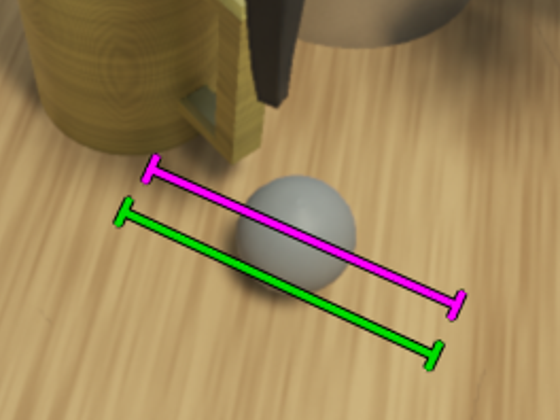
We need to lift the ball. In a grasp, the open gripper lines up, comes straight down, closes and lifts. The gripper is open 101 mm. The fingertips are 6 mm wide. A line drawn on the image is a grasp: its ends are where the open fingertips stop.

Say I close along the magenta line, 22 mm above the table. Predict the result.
It's held firmly, and lifts cleanly.
